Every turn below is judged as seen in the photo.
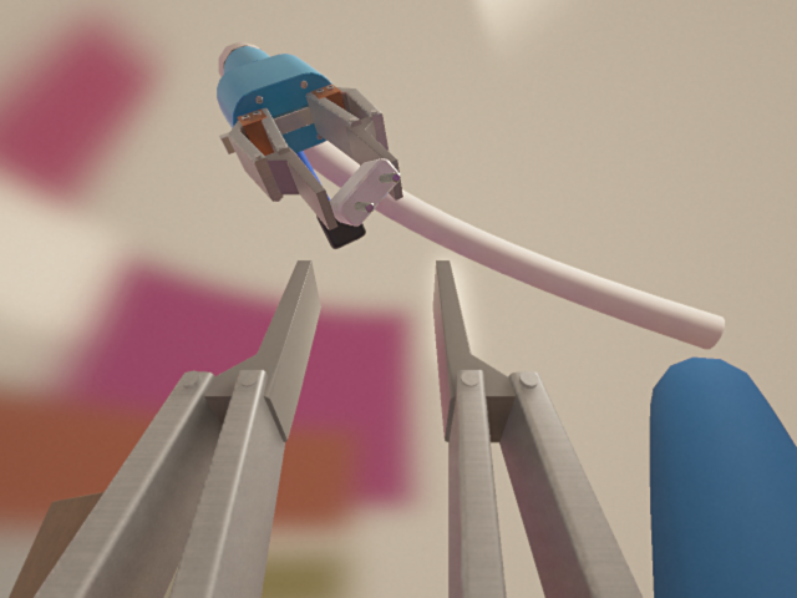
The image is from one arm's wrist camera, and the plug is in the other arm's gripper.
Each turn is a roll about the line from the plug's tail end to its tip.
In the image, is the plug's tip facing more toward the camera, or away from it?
toward

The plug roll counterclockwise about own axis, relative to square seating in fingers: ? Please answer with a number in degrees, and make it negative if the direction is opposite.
24
